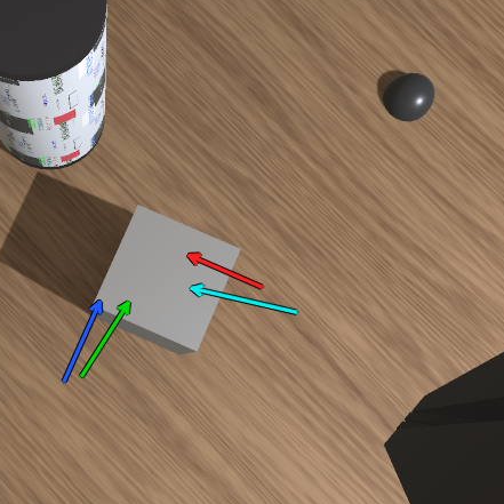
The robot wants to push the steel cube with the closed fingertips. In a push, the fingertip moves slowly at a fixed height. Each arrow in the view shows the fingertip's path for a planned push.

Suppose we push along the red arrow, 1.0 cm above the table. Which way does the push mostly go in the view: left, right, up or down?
left

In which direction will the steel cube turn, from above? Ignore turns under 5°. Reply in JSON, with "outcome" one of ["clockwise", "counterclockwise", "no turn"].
{"outcome": "counterclockwise"}
